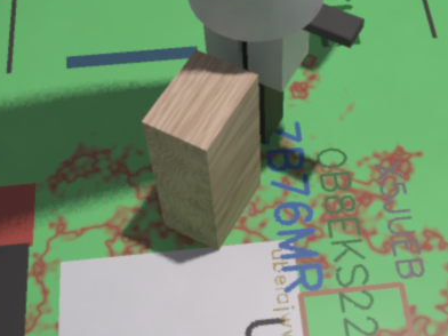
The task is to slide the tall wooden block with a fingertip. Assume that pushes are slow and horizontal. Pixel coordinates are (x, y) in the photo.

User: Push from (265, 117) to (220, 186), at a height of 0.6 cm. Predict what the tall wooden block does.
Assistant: It slides along with almost no turn.
